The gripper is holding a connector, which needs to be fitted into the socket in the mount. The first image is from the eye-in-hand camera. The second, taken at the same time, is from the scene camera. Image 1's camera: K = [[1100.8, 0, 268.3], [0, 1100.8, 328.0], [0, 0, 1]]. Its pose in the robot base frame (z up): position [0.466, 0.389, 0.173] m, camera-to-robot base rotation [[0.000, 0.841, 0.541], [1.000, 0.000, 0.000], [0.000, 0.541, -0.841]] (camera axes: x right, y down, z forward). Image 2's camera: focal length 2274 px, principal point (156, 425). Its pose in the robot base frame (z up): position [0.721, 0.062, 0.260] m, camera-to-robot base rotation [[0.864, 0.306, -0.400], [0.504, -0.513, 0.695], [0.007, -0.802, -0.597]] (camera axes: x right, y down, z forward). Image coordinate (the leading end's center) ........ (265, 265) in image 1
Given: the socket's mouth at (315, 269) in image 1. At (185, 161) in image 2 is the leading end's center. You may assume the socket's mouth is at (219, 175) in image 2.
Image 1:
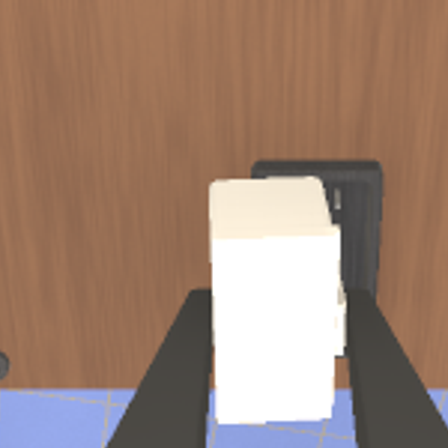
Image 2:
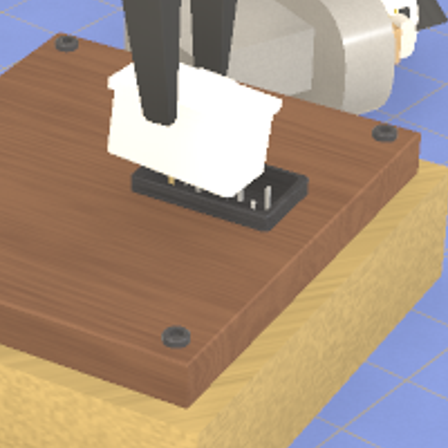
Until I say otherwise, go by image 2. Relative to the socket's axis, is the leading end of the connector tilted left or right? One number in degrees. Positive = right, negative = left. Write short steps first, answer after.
Leading end at (185, 161)
10 mm back along its center line: (191, 114)
If it were straight, that would be at (185, 114)
The difference has a component of 6.0 px right
At about 5.38 px/mm, that's 6.0 / 5.38 = 1.1 mm
Its rear end leans asin(1.1 / 10) = 6° that way, so its leading end points left
Final answer: -6
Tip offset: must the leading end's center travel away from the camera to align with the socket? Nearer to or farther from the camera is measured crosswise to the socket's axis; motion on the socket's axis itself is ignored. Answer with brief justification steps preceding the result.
Image 2: leading end at (185, 161), socket at (219, 175)
Image 1: leading end at (265, 265), socket at (315, 269)
Let g be the gap along the axis, d the offset away from image 2's camera, and s the offset to the right in image 2
s ≈ -6.6 mm
In image 2 it looks 2.4 mm out along the axis: 0.86 g + 0.51 d = 2.4
In image 1 it looks -6.6 mm across the axis (right is positive): 0.92 d + 0.4 s = -6.6
Solving: g = 5.3 mm, d = -4.3 mm
Final answer: yes
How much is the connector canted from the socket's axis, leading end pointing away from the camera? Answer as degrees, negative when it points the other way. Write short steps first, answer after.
Leading end at (185, 161)
10 mm back along its center line: (191, 114)
If it were straight, that would be at (185, 114)
The difference has a component of 0.9 px away from the camera
At about 2.62 px/mm, that's 0.9 / 2.62 = 0.3 mm
Its rear end leans asin(0.3 / 10) = 2° that way, so its leading end points towards the camera
Final answer: -2
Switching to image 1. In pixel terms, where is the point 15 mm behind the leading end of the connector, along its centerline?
(275, 333)
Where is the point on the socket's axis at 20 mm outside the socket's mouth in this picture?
(321, 349)
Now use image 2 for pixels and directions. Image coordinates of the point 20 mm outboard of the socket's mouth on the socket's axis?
(222, 82)
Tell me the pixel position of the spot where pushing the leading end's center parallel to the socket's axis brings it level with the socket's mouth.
(184, 186)
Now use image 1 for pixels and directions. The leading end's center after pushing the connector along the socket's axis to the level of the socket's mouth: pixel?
(265, 246)
